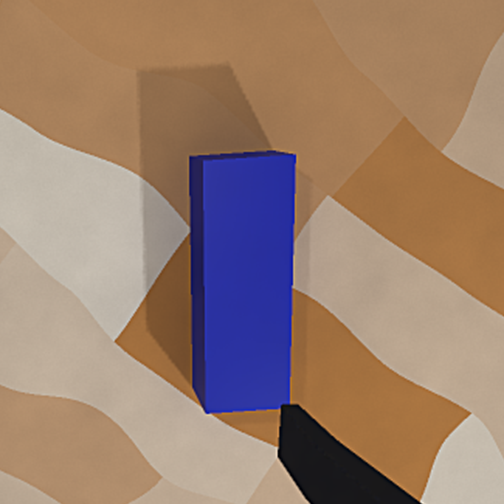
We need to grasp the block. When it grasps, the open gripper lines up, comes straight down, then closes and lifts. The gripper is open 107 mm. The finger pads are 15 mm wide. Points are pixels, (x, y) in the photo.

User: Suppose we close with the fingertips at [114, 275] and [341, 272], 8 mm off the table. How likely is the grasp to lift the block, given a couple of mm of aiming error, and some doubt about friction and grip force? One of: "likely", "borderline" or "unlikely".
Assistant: likely
